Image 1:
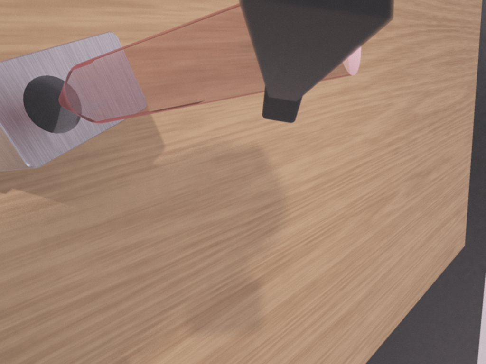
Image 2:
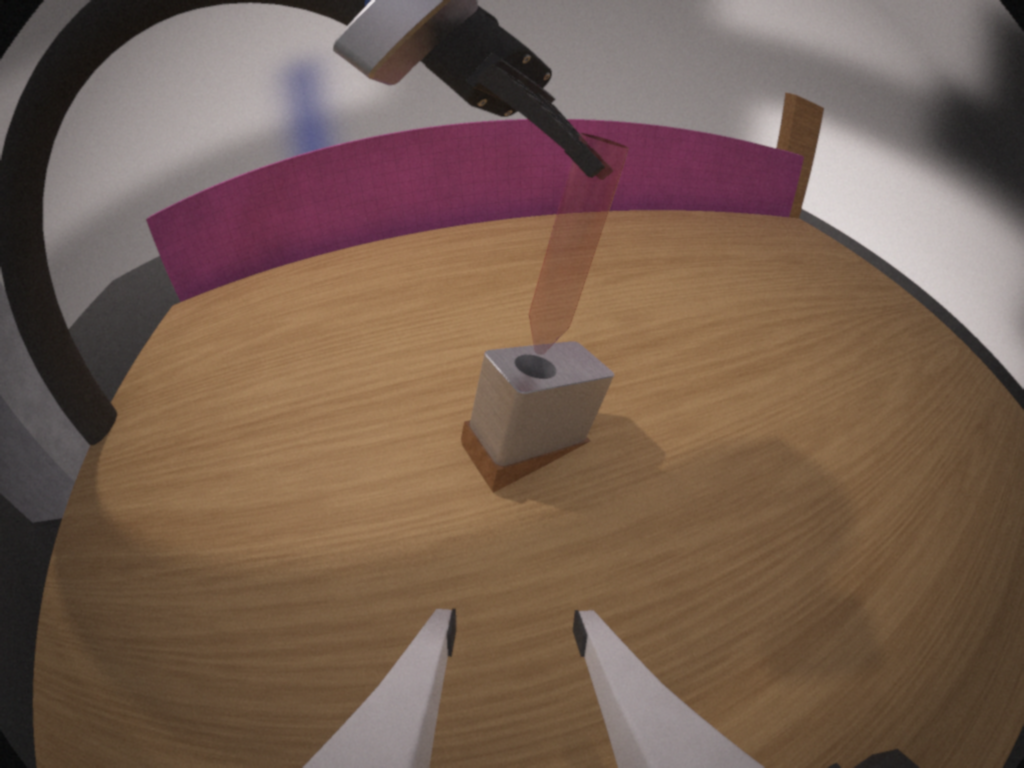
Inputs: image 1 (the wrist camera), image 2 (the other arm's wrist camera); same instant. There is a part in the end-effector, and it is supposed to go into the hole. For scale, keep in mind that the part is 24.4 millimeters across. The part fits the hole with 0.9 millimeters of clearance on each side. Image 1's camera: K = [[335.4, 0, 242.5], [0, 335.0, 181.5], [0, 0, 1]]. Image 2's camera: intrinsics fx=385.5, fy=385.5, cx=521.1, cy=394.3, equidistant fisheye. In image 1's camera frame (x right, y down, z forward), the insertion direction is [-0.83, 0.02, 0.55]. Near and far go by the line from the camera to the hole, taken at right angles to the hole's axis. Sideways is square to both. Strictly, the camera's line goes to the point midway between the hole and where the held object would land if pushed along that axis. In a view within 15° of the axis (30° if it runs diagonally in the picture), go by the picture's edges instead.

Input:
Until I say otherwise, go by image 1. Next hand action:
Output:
It's lined up and straight, so guide it straight in.

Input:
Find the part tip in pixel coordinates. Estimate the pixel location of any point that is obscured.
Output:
[65, 101]

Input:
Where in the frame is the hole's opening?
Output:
[54, 104]

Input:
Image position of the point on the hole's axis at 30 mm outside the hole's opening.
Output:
[92, 93]

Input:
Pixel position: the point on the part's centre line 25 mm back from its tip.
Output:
[99, 91]

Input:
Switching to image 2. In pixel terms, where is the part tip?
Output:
[539, 352]

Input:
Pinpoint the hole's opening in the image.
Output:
[535, 366]

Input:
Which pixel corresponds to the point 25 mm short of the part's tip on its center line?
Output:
[551, 314]

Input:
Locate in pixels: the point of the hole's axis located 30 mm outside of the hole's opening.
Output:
[549, 322]

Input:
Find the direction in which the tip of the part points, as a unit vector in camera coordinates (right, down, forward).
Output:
[-0.24, 0.78, 0.57]

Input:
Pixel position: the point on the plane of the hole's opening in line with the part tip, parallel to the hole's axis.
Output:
[535, 366]

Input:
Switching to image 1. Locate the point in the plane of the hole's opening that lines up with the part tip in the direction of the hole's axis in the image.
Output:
[53, 104]

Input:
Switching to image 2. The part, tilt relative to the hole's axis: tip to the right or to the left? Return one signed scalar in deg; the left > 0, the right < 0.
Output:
0

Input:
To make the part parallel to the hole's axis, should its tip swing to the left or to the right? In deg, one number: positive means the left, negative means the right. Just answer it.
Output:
0
